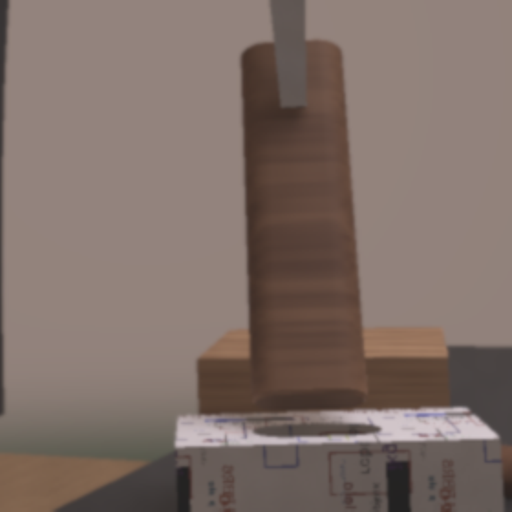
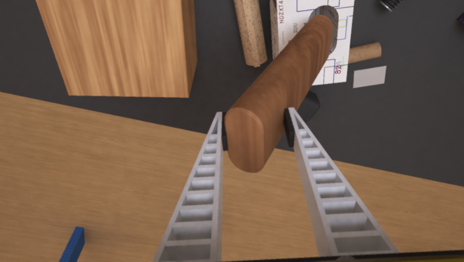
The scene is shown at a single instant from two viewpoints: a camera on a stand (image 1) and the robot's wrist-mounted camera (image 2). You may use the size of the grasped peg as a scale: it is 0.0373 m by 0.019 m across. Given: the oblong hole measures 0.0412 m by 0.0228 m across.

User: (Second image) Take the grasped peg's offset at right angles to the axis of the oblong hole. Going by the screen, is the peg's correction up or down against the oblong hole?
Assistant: The correction is up on the screen.
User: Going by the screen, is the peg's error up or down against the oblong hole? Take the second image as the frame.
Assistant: The error is down on the screen.
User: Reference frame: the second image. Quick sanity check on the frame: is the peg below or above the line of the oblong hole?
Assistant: Below
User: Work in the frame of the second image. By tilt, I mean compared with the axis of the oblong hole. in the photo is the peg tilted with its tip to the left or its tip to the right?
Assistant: right
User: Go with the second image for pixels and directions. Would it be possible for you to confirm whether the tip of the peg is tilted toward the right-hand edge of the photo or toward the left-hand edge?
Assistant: It is tilted toward the right-hand edge.
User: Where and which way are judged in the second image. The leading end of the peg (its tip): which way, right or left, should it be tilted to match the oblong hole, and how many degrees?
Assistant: Left, 27°
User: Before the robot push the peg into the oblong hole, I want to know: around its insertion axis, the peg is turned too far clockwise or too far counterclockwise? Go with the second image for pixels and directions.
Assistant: Too far clockwise
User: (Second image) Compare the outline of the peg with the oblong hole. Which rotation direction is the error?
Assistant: Clockwise
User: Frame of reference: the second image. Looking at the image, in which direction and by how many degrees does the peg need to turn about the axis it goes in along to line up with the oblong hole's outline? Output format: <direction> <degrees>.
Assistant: counterclockwise 4
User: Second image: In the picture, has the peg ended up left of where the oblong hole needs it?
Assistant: Yes
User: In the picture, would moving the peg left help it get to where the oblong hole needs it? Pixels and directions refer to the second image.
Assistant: No
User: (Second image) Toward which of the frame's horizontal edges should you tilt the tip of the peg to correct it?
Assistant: Toward the bottom edge
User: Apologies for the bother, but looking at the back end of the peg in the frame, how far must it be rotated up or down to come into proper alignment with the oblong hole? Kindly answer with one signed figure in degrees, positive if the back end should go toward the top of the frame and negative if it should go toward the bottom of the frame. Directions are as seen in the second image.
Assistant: +2°
